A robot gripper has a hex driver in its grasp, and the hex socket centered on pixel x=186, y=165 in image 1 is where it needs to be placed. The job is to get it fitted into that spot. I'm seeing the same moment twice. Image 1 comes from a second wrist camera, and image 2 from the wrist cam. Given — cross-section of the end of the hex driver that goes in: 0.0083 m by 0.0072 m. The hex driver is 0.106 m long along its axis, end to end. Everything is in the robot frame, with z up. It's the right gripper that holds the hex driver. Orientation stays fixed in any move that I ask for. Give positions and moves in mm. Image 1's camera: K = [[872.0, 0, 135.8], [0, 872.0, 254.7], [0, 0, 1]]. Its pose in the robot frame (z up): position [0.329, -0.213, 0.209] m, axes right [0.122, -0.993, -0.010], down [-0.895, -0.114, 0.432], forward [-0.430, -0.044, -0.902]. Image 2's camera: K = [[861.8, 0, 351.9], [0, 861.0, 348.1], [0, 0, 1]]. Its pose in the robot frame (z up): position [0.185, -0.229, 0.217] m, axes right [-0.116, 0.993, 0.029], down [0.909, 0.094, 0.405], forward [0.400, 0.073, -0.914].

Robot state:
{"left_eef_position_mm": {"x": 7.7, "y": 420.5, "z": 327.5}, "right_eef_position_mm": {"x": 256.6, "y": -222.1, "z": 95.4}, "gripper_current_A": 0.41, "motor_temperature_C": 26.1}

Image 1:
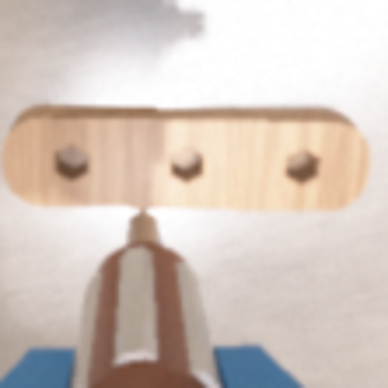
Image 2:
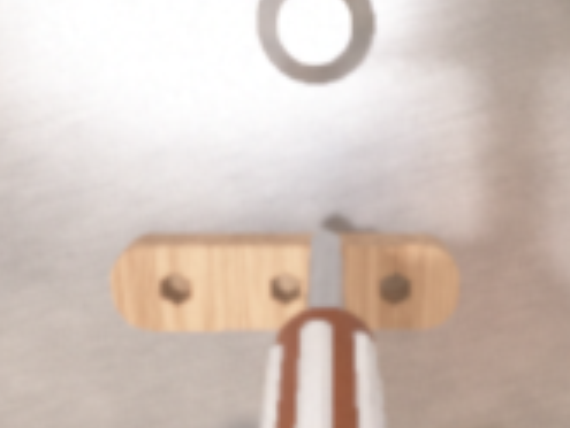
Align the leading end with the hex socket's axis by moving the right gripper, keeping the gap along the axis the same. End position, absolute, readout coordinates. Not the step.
{"x": 271.1, "y": -230.8, "z": 95.4}
